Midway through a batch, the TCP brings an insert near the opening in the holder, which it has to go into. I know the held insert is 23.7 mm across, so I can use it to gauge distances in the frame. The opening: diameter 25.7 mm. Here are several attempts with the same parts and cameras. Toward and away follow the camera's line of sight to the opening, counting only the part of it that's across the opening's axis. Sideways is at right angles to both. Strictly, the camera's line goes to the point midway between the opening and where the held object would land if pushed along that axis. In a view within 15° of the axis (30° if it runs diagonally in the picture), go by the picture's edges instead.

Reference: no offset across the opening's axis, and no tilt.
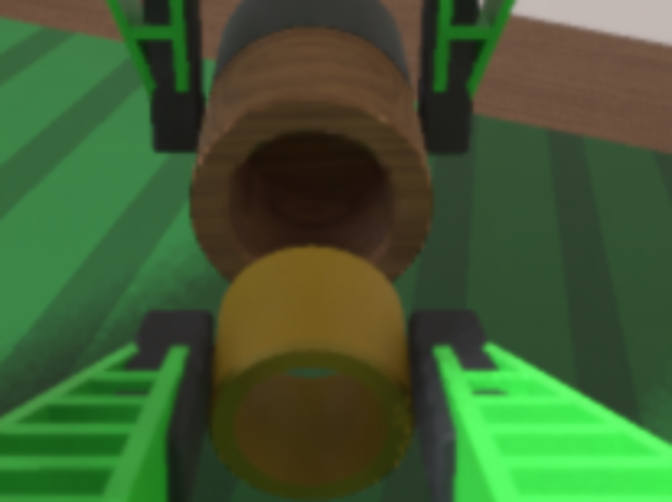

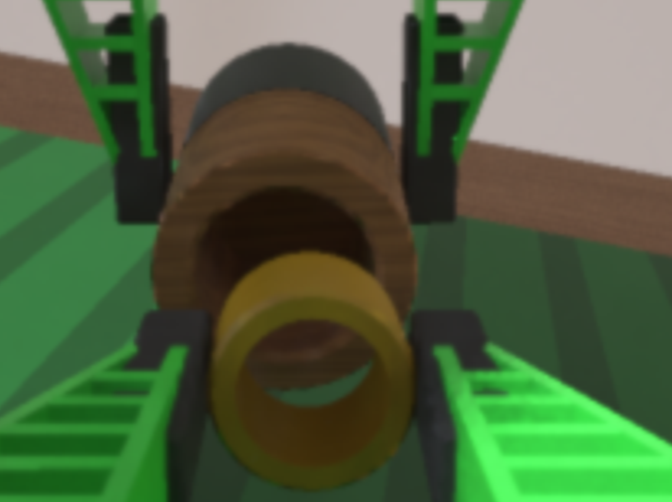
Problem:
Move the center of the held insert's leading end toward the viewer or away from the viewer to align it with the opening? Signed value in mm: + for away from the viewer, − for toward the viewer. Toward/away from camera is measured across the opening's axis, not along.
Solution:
-2.5

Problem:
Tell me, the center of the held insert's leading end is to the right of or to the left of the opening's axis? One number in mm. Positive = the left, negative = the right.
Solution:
-3.4

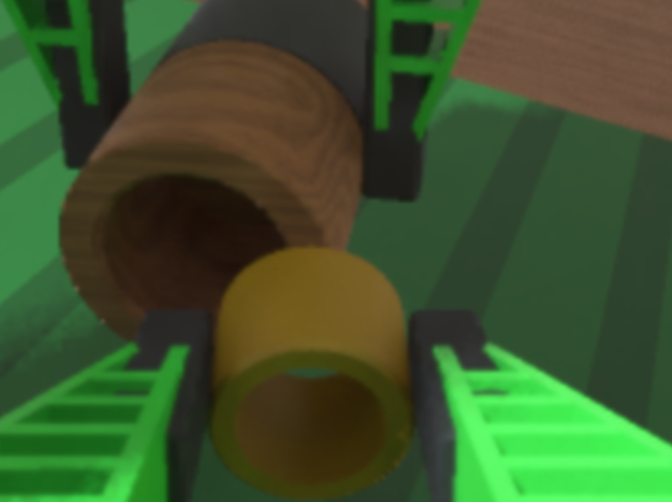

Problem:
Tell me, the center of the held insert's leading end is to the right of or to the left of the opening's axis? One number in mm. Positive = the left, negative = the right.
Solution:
-17.2

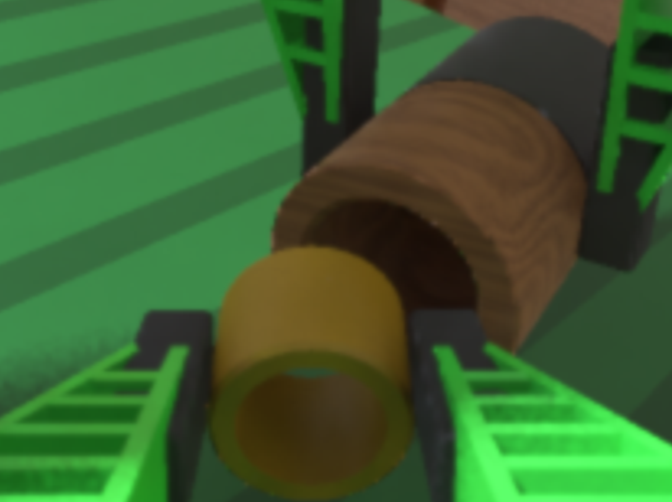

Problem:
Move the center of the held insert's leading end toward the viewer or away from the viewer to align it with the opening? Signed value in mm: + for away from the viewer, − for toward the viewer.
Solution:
-2.9

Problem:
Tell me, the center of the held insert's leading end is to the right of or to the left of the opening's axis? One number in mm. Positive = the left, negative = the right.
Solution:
4.1

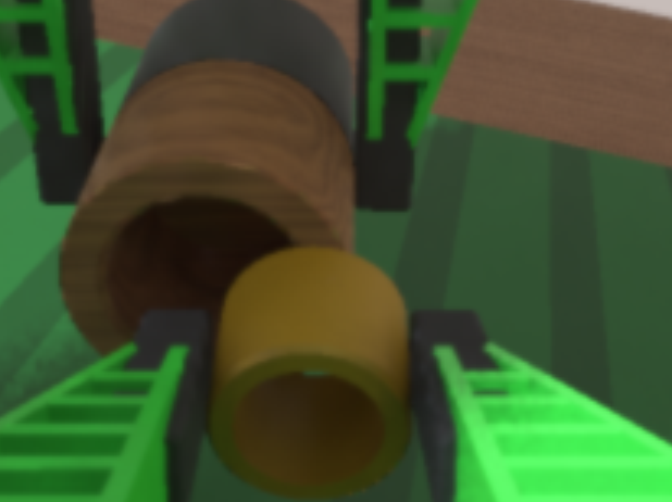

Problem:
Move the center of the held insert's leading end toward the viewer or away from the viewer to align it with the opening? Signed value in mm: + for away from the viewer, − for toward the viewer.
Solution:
-3.3

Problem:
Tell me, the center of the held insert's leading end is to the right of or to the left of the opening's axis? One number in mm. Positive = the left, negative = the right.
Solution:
-14.5

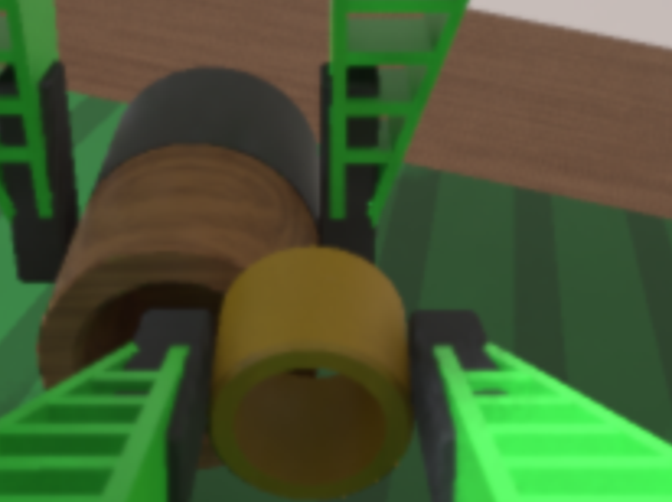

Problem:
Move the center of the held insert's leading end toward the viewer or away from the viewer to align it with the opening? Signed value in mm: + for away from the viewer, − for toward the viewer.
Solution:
9.9

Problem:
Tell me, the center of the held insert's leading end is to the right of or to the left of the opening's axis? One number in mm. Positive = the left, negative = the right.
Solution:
-17.1

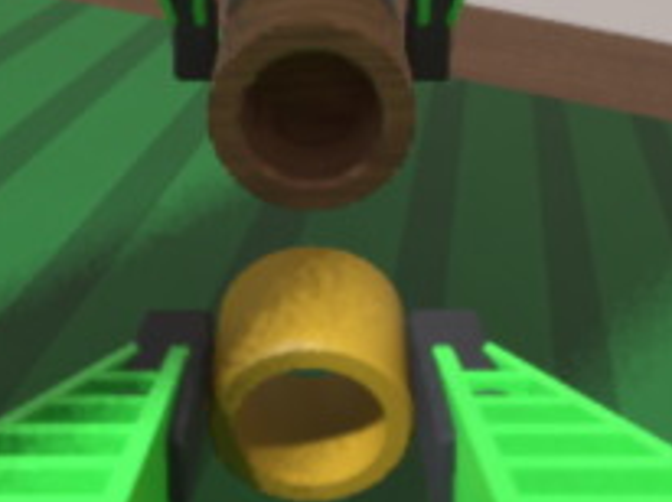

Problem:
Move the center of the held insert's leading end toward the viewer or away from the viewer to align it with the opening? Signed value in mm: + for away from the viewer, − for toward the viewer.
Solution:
0.0

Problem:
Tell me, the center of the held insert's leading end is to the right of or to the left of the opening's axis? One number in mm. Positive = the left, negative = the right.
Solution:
0.0

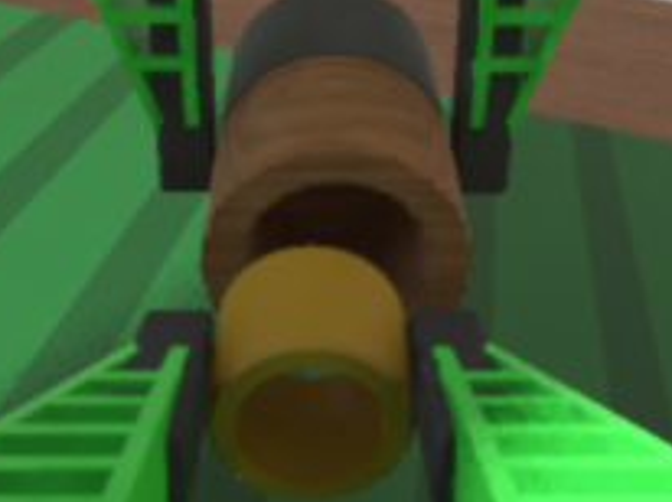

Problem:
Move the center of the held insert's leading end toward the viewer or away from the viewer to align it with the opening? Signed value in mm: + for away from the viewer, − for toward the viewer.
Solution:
-0.7

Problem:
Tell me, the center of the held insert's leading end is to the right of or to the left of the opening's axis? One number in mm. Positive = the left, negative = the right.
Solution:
3.4
